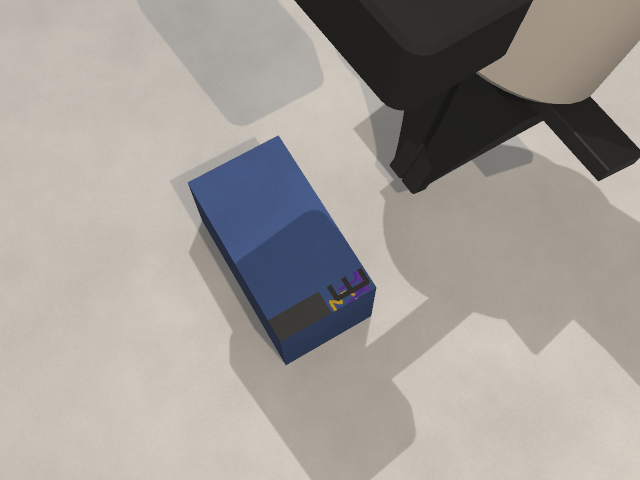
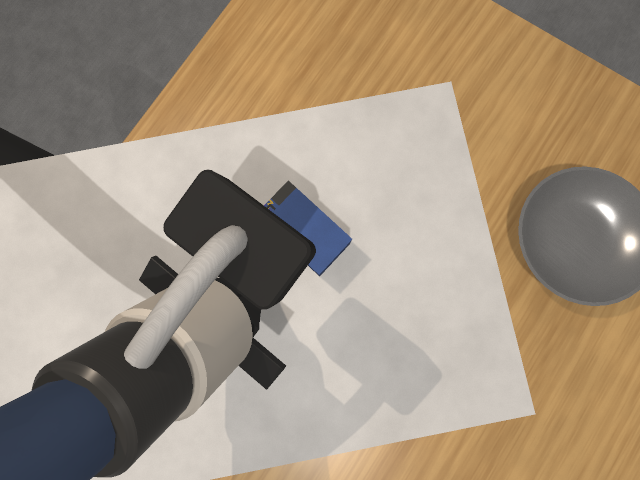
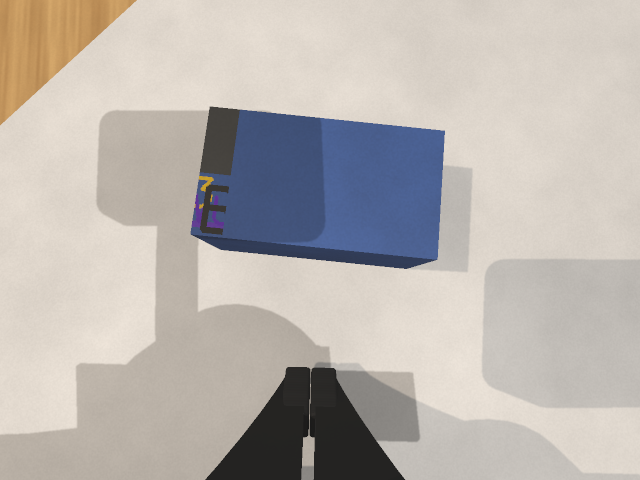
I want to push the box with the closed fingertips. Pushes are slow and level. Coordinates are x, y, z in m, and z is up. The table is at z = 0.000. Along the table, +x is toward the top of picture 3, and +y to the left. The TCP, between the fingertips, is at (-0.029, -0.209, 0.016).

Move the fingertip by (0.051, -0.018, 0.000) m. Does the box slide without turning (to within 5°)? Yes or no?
No

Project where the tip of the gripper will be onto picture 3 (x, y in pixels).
(361, 227)

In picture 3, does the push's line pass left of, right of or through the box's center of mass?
Right of it

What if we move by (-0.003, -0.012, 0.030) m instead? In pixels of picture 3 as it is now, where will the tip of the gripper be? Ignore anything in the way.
(358, 413)

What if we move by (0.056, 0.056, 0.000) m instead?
(153, 212)

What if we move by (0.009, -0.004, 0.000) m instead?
(322, 349)

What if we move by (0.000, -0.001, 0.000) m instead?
(313, 377)

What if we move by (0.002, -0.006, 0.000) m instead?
(329, 371)
